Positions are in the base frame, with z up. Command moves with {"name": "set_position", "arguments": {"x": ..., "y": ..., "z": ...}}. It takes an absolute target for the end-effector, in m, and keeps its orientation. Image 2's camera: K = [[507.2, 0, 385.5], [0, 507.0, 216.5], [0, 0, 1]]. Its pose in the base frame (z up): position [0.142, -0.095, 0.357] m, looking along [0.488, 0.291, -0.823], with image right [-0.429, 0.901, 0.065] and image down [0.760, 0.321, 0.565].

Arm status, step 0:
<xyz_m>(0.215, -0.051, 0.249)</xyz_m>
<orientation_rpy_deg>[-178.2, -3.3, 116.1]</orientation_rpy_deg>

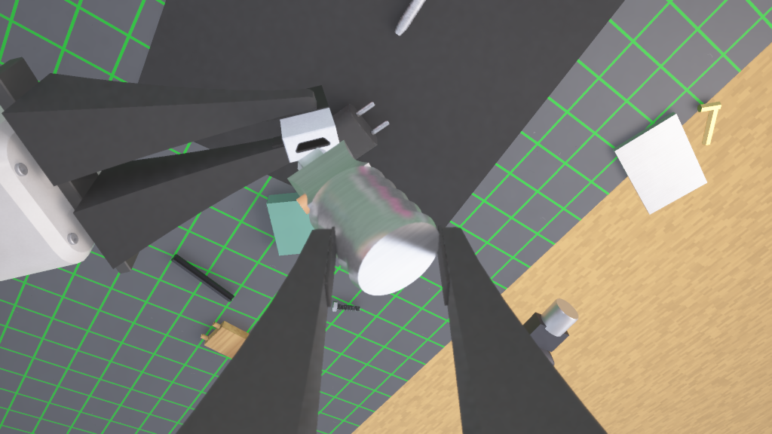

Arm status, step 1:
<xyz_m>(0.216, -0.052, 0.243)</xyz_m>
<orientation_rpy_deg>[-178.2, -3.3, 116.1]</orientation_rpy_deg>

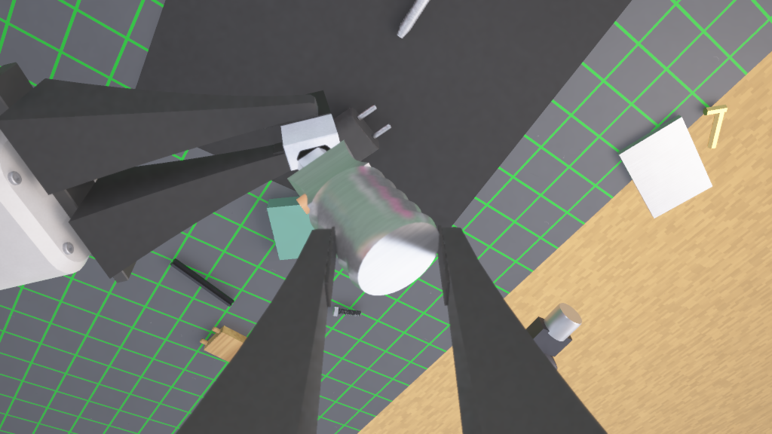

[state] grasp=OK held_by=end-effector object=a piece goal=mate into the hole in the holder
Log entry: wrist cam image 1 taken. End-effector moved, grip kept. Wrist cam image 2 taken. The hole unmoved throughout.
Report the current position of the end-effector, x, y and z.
(0.216, -0.052, 0.243)

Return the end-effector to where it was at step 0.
{"name": "set_position", "arguments": {"x": 0.215, "y": -0.051, "z": 0.249}}

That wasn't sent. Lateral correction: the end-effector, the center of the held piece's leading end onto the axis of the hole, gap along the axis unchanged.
{"name": "set_position", "arguments": {"x": 0.215, "y": -0.051, "z": 0.243}}
